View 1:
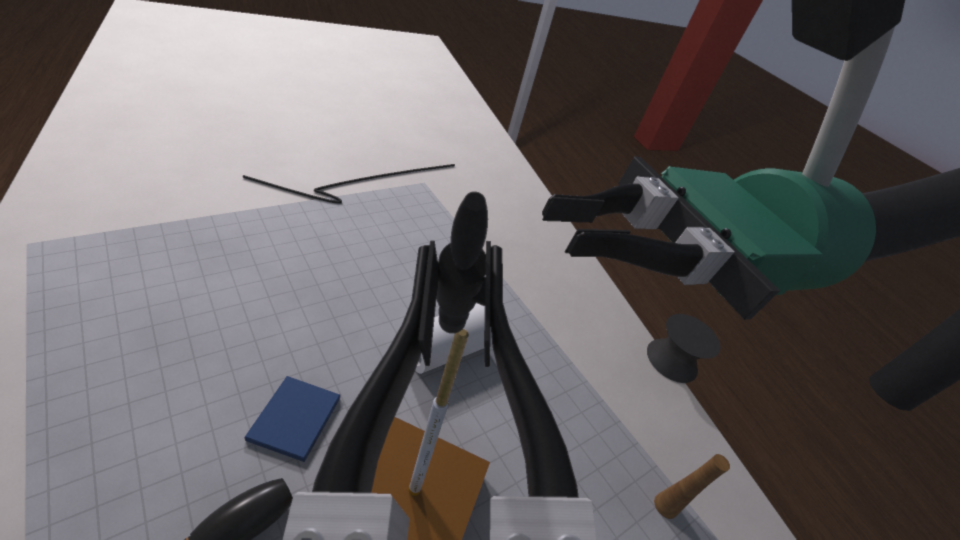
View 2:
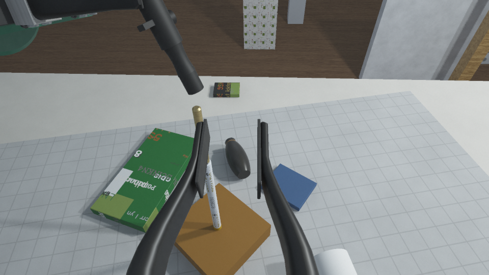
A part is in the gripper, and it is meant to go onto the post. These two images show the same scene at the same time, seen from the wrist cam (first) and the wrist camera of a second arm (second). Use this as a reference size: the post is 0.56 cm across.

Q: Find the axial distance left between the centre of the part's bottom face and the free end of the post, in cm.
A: 0.83 cm
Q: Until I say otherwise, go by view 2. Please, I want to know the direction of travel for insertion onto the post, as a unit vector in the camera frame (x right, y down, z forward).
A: [0.02, 0.69, 0.72]
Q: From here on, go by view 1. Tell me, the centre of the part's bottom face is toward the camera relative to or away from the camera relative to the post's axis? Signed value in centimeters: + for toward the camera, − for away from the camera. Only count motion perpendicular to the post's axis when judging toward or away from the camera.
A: 0.27
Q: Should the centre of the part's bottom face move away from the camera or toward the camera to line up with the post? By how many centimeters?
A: away, 0.27 cm
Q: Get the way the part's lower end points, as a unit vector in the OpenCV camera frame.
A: [-0.10, 0.36, 0.93]
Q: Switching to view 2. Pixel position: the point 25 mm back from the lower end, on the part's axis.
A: (175, 52)
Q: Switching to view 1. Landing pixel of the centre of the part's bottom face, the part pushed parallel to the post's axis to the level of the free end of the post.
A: (448, 333)
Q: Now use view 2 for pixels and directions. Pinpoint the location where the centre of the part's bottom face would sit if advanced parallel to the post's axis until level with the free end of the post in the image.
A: (198, 101)
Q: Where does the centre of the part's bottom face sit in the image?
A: (196, 90)
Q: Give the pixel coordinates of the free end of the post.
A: (196, 107)
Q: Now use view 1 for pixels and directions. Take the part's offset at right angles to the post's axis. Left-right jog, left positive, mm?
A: -5.0 mm
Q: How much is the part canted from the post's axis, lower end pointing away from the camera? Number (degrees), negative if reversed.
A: 26
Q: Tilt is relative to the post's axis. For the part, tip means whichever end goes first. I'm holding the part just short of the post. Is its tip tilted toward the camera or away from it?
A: Away from the camera.
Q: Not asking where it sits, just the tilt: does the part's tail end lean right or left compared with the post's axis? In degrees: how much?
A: left, 1 deg
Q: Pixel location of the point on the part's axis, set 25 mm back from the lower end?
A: (456, 300)
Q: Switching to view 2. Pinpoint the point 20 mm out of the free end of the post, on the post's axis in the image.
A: (191, 80)
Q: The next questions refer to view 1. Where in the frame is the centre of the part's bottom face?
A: (452, 320)
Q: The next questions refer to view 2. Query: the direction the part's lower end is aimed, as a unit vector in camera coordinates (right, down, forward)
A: [0.38, 0.79, 0.47]
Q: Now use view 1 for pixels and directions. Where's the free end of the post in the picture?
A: (462, 332)
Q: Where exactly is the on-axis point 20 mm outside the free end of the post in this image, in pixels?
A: (472, 298)
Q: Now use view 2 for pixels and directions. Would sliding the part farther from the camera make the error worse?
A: Yes
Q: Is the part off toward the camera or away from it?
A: away
